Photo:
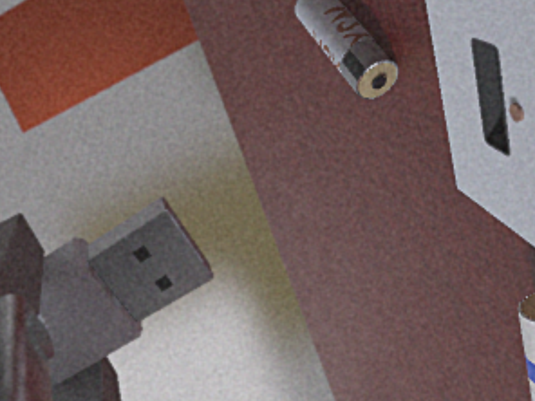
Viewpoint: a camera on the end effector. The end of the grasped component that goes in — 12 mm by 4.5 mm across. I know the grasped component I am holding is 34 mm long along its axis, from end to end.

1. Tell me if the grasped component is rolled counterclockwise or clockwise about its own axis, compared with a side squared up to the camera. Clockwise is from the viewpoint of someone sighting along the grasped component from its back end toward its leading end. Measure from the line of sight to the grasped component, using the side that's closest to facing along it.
clockwise
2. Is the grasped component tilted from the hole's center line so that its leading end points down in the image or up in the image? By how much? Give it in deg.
up, 8°
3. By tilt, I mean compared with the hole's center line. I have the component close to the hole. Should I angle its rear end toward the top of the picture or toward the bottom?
Top
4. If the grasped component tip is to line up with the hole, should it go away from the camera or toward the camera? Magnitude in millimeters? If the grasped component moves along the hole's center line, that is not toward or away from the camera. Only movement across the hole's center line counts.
toward, 1.0 mm
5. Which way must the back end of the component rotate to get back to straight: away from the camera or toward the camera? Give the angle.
Toward the camera, 5°
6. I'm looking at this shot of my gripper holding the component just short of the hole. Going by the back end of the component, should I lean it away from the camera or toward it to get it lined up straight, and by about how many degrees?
Toward the camera, 5°
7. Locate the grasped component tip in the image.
(189, 237)
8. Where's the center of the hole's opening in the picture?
(491, 98)
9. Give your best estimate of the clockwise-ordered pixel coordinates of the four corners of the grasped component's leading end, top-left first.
(162, 194), (209, 262), (215, 279), (166, 209)
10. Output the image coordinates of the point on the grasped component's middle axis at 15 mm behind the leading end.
(93, 296)
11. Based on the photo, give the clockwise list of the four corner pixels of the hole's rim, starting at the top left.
(472, 39), (497, 48), (509, 155), (486, 141)
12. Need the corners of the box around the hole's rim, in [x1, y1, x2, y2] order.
[472, 39, 509, 155]
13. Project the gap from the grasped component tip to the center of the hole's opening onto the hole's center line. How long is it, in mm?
35.6 mm
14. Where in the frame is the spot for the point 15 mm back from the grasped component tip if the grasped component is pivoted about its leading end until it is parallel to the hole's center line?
(84, 283)
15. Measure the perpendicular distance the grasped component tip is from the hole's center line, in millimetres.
1.2 mm
